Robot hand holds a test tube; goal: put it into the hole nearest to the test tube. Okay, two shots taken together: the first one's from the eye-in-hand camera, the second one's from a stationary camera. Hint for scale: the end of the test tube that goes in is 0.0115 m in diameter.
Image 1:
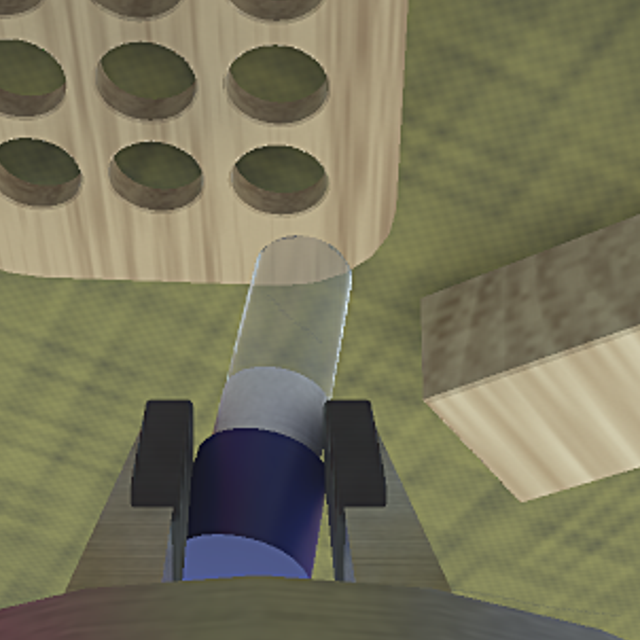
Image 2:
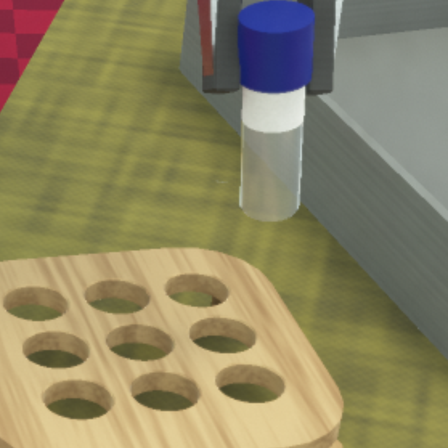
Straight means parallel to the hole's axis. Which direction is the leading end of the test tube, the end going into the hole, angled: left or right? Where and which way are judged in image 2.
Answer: right

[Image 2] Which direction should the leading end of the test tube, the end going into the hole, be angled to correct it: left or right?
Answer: left

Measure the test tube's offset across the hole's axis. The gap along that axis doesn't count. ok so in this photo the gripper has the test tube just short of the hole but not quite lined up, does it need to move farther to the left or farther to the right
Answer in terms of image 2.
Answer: farther to the left

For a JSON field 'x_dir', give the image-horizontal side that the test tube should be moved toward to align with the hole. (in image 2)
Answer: left

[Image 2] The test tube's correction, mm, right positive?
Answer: -6 mm

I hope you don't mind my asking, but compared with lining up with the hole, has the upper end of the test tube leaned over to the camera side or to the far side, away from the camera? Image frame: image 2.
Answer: Camera side

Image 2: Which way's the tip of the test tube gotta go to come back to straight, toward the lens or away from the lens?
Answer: Toward

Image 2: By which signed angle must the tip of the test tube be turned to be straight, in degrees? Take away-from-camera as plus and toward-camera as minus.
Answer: -2°
